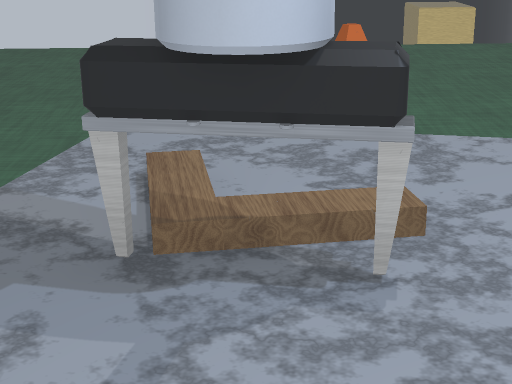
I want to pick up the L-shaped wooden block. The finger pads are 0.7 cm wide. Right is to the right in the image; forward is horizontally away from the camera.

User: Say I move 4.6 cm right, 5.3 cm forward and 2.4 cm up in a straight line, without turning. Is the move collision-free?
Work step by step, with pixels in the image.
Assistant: Path of the gripper's tip: [248, 262] to [349, 165]
Height above the table: 0.3 cm to 2.7 cm
After 1.2 cm, a finger hits the L-shaped wooden block at [152, 219].
Answer: No.
